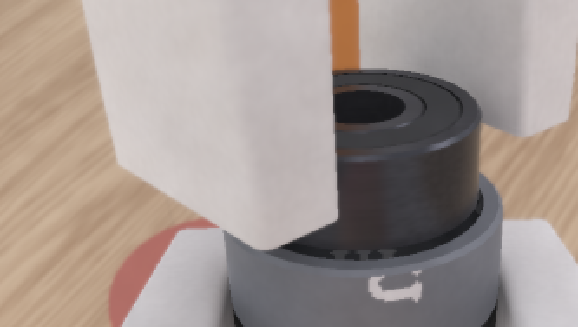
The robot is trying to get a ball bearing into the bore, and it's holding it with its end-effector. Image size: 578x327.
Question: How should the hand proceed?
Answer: It's lined up and straight, so guide it straight in.
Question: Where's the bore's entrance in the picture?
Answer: [362, 197]
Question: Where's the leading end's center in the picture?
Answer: [361, 191]
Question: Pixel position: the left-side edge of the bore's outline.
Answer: [242, 201]
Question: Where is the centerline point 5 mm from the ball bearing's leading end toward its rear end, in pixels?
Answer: [360, 135]
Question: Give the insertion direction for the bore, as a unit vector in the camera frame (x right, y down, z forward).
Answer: [0.01, 0.82, 0.57]
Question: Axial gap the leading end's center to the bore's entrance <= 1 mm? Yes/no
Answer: yes
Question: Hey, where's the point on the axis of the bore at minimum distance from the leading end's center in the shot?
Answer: [362, 191]
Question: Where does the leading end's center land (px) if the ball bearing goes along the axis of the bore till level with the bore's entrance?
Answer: [361, 197]
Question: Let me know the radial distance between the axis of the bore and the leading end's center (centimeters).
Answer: 0.0
